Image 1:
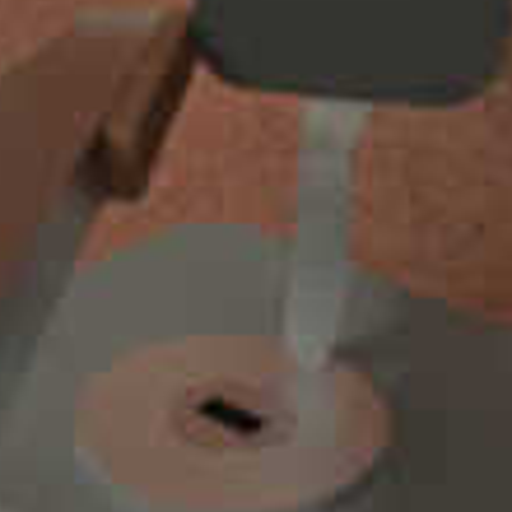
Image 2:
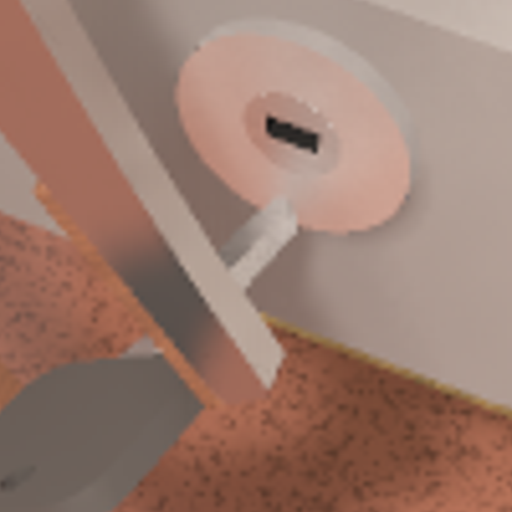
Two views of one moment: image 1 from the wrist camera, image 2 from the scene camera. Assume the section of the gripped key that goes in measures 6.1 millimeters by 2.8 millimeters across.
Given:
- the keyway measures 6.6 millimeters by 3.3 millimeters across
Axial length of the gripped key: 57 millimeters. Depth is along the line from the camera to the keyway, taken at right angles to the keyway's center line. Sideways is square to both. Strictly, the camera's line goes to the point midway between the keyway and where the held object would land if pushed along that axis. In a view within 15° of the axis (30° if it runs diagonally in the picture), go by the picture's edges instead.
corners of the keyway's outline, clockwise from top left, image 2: [266, 114], [319, 134], [318, 154], [265, 134]
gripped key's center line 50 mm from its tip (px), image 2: [36, 480]
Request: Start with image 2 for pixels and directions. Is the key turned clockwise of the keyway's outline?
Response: No.
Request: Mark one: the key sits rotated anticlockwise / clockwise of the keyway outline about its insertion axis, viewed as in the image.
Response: anticlockwise
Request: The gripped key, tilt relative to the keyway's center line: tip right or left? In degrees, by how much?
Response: right, 7°
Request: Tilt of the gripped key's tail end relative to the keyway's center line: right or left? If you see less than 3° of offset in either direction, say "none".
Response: left
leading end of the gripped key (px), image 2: [285, 207]
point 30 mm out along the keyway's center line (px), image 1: [235, 121]
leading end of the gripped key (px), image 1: [312, 362]
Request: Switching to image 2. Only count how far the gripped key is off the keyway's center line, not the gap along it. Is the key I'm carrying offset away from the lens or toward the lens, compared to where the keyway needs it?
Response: It's offset away from the lens.
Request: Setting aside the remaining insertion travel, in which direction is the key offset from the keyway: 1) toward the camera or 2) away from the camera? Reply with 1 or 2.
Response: 2
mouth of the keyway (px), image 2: [292, 134]
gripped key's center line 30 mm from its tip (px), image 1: [341, 97]
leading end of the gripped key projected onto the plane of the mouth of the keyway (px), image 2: [286, 205]
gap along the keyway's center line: 0.4 mm
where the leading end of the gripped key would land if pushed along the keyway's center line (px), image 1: [311, 365]
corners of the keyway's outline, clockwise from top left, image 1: [193, 410], [216, 395], [271, 422], [248, 437]
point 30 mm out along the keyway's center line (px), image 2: [171, 315]
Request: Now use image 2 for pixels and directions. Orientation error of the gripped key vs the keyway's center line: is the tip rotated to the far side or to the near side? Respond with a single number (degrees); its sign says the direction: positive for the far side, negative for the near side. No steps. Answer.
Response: 1
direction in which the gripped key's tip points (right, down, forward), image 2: [0.55, -0.51, 0.66]
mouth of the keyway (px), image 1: [232, 416]
